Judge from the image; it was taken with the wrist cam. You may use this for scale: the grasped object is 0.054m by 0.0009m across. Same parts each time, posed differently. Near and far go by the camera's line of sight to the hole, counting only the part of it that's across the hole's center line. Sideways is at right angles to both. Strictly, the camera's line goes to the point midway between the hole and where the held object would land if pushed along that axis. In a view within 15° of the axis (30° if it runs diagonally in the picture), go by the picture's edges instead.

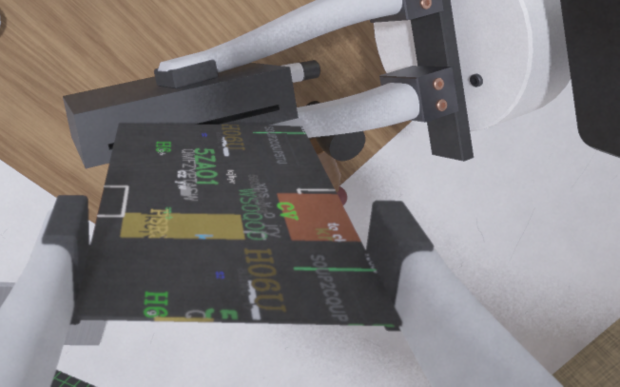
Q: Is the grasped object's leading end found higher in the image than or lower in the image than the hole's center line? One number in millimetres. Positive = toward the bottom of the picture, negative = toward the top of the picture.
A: -2
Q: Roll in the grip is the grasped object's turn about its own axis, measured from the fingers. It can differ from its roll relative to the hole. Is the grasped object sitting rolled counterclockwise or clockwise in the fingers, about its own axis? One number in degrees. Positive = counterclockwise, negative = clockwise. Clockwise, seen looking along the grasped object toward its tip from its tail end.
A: 0
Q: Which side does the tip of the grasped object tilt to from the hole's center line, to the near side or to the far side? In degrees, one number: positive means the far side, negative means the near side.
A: +6
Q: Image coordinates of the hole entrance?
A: (196, 126)
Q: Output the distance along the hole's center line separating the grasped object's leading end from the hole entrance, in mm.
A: 7 mm

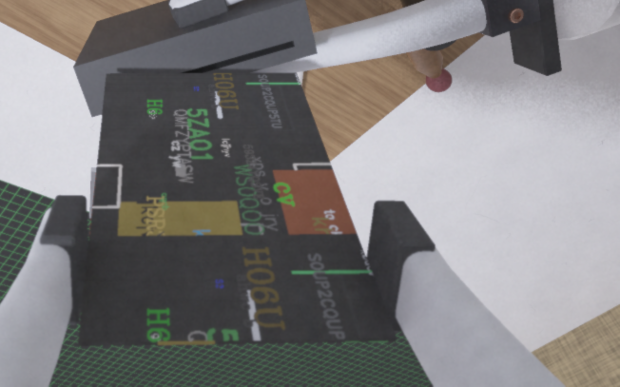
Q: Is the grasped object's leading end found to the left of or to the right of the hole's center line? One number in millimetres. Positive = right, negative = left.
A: 0
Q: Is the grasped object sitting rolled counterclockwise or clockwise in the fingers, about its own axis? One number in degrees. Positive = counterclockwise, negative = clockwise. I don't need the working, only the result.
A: 0
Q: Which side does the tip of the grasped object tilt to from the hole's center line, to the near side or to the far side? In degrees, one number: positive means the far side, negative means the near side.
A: -14
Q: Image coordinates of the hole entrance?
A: (201, 70)
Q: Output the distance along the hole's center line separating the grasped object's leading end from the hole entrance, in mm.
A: 5 mm

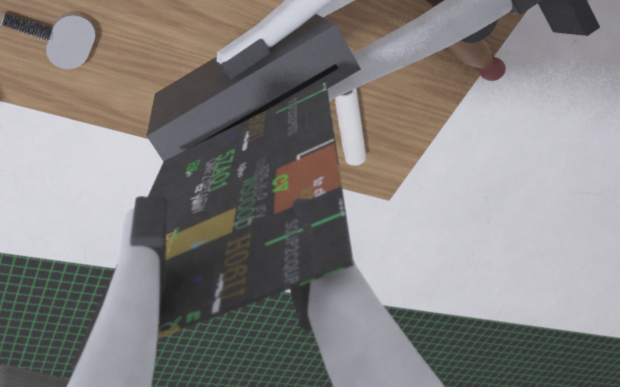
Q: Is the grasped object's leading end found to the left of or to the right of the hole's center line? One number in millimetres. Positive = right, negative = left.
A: -7
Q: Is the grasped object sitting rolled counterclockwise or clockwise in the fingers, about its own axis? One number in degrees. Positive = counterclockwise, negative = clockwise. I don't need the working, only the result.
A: +32
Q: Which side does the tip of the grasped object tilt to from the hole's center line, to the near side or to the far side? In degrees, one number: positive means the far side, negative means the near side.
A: -2
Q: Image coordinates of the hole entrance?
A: (260, 110)
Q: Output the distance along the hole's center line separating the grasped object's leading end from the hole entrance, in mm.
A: 16 mm

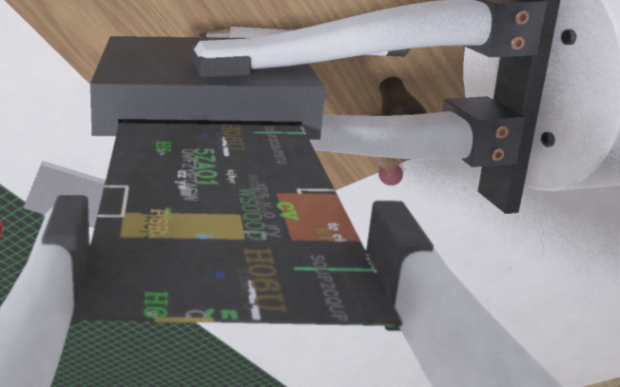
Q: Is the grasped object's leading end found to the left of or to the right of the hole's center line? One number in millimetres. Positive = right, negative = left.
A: 0
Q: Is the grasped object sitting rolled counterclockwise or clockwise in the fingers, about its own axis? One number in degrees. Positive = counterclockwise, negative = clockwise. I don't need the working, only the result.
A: 0
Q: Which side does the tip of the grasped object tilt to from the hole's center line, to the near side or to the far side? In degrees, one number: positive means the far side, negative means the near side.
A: 0
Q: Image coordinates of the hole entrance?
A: (209, 123)
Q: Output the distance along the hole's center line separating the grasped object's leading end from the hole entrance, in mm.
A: 2 mm

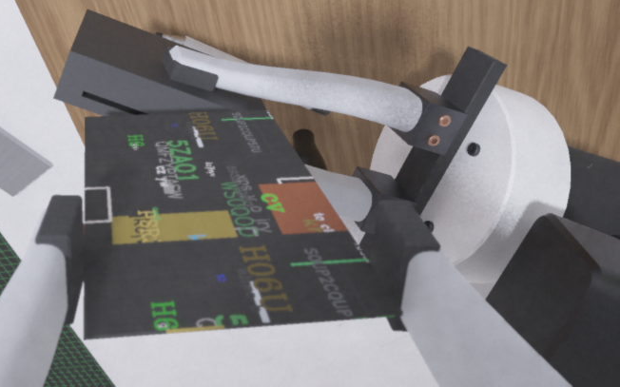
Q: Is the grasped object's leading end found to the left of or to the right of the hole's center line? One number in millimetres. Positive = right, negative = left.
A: +4
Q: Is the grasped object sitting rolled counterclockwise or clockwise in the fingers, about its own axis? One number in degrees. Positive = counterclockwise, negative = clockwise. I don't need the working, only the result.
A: 0
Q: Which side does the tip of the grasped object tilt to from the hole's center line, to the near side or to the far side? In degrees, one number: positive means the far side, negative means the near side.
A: -3
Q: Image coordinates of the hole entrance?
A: (164, 122)
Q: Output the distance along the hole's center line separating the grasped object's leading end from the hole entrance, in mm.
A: 14 mm

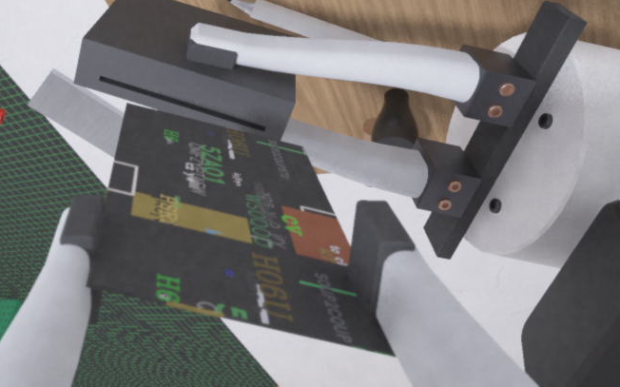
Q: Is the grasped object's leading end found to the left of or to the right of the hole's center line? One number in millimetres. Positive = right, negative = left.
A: +12
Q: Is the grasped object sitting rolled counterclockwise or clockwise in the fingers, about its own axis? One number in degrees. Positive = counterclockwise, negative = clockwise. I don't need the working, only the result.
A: -14
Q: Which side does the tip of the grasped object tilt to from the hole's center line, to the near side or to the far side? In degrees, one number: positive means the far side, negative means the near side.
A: +9
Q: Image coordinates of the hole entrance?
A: (181, 103)
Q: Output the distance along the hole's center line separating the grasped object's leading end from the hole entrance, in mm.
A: 13 mm

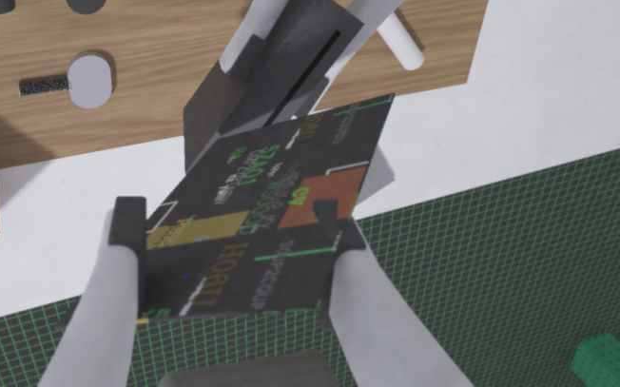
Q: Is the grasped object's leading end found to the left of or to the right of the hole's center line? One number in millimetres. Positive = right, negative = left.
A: +3
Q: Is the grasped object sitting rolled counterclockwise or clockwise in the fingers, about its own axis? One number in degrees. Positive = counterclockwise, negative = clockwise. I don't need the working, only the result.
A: +28
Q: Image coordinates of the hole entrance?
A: (282, 105)
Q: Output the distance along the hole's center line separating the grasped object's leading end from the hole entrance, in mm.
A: 13 mm

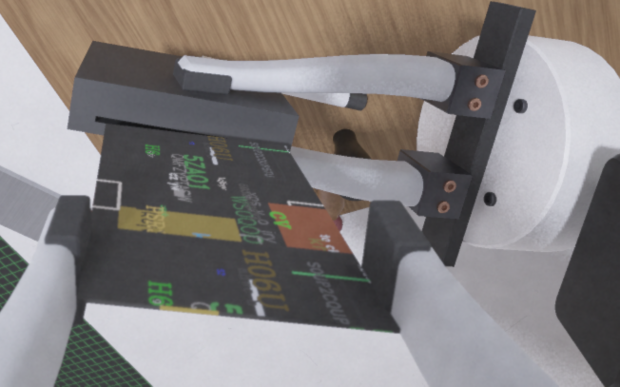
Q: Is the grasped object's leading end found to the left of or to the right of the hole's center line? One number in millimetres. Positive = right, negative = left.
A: +3
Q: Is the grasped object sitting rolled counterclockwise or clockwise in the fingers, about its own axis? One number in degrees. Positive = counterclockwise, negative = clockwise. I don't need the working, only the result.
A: -7
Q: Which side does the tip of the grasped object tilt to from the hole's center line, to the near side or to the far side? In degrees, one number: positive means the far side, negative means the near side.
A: -1
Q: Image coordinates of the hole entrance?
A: (184, 133)
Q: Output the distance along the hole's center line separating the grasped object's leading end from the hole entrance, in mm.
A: 6 mm
